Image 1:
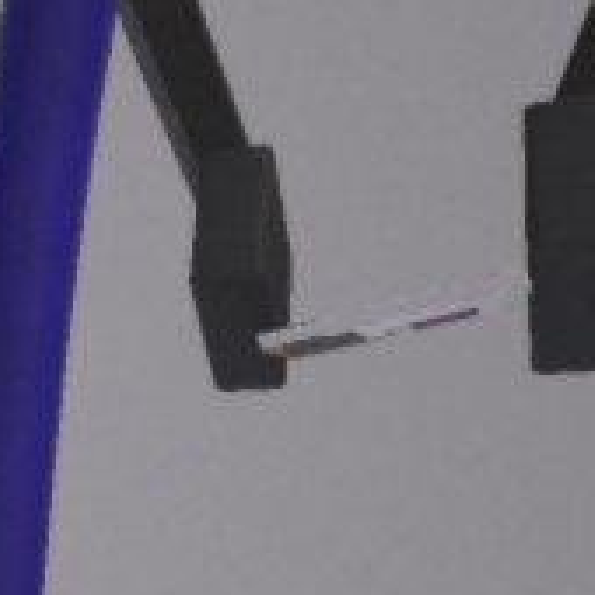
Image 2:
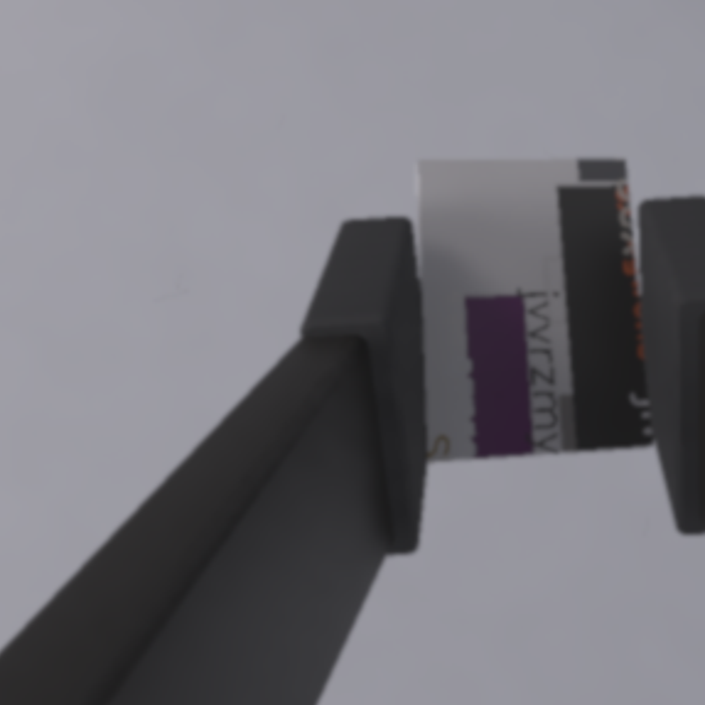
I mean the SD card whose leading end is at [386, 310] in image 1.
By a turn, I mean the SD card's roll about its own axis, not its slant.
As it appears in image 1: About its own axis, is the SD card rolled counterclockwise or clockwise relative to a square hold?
counterclockwise

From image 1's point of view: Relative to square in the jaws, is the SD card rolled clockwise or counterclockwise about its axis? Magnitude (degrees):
counterclockwise, 12°

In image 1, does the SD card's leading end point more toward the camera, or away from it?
toward

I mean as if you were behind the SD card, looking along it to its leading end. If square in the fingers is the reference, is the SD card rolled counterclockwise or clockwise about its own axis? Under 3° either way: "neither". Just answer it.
clockwise

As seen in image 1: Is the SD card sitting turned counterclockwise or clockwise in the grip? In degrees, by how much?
counterclockwise, 12°
